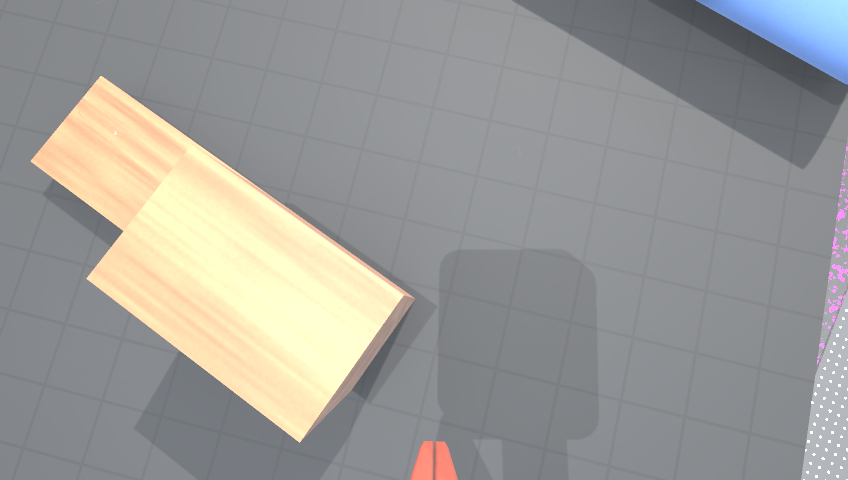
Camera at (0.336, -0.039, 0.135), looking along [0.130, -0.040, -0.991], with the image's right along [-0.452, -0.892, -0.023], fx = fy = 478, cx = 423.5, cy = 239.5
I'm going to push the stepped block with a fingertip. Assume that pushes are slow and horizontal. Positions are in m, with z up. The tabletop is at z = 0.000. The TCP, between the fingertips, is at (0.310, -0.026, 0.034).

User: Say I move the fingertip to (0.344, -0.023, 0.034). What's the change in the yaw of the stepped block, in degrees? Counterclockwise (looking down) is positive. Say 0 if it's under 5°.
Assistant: 6
